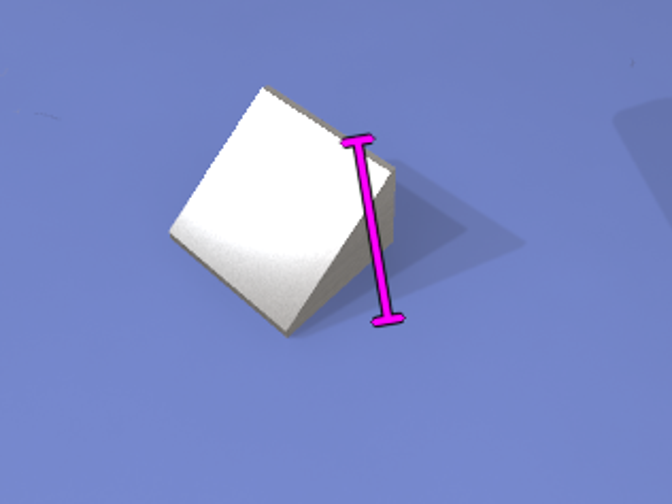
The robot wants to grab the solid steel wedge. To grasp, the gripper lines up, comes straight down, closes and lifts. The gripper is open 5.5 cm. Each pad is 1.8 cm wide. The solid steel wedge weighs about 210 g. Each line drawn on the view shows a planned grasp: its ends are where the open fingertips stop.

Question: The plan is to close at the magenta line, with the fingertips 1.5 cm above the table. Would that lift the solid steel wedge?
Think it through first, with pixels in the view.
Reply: Open fingertips: [357, 140] and [388, 319]
Way in: clear.
The fingers overlap it by 1.4 cm from their tips.
They only catch its edge, so the first finger pushes it aside.
Answer: No.
